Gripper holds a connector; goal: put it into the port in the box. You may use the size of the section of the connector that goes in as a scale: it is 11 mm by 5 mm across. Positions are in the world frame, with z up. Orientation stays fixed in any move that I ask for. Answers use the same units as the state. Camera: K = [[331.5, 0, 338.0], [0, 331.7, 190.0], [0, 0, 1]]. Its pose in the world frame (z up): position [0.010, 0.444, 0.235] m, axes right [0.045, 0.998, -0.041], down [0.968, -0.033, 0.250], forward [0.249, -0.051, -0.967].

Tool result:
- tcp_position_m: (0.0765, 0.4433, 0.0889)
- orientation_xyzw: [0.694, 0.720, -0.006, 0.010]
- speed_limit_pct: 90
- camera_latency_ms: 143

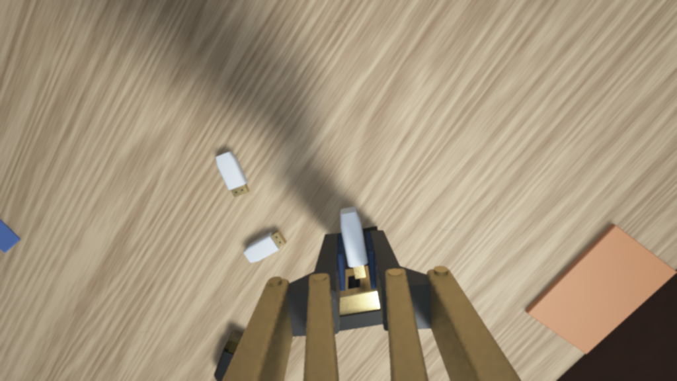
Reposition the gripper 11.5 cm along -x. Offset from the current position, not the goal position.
(-0.1150, 0.0000, 0.0000)

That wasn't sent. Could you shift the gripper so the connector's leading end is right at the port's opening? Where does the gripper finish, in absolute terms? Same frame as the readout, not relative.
(0.0809, 0.4402, 0.0888)

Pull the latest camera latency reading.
143 ms
